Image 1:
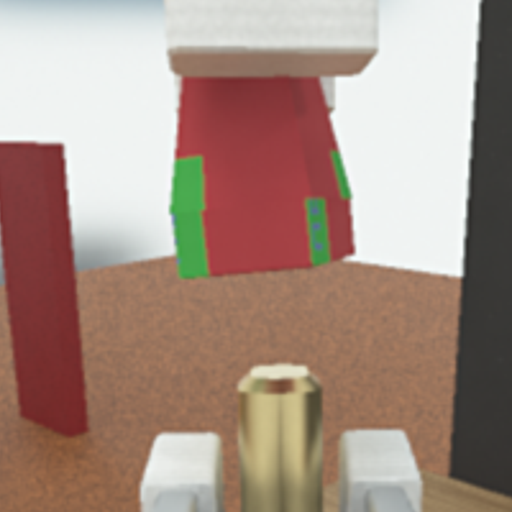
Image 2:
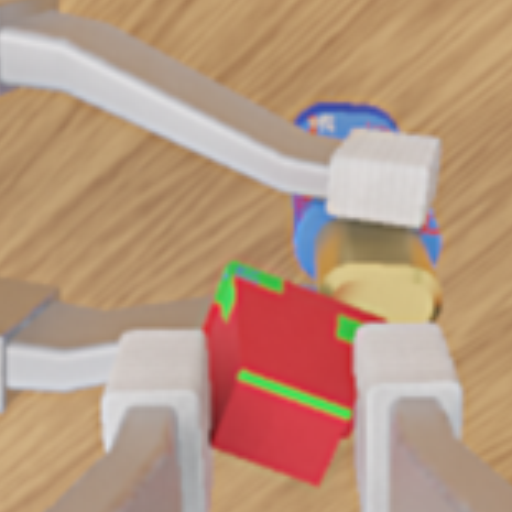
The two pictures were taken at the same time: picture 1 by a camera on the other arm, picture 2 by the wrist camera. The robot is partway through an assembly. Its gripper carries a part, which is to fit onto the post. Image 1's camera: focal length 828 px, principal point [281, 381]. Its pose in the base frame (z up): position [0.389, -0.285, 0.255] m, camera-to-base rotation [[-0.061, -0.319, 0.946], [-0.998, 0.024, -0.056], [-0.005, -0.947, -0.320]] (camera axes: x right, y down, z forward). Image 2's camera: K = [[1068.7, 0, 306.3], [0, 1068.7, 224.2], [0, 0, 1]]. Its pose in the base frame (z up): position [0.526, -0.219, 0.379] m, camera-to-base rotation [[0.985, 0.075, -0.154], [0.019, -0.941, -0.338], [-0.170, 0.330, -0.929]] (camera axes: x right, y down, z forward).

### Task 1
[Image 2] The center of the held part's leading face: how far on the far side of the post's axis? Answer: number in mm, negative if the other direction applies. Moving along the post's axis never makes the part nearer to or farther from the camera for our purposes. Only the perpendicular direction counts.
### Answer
-3.5
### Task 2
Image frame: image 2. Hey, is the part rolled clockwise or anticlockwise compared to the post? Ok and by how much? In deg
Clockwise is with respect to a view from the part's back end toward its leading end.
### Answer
17.1° clockwise
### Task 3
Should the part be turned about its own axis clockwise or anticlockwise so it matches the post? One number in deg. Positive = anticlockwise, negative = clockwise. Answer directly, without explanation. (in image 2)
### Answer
17.1
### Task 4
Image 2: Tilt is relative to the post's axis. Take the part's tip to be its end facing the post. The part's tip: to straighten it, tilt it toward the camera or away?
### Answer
Toward, by 5.5°.
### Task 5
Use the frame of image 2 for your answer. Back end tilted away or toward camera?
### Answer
toward
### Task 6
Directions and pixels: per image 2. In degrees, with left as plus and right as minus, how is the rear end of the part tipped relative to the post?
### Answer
+1.9°
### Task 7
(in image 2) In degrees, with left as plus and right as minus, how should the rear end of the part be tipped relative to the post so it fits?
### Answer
-1.9°
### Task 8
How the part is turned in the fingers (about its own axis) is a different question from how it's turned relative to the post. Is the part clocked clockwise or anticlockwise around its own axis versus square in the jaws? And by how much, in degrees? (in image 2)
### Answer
22.4° clockwise
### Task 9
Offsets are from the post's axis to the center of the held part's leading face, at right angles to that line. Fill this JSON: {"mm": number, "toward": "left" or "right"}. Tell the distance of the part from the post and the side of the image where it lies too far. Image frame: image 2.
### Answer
{"mm": 15.2, "toward": "left"}
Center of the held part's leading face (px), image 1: [274, 266]
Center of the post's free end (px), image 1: [279, 371]
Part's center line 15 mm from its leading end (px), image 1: [262, 152]
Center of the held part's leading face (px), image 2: [289, 340]
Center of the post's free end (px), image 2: [381, 305]
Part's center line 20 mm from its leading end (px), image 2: [284, 393]
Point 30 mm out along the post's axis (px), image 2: [401, 392]
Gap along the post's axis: 16.1 mm
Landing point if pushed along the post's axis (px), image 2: [288, 297]
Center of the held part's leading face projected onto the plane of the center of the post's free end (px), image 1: [276, 384]
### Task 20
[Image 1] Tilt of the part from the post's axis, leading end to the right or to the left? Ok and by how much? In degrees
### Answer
5.0° right
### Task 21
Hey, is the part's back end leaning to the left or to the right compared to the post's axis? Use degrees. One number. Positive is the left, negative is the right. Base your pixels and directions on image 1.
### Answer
5.0
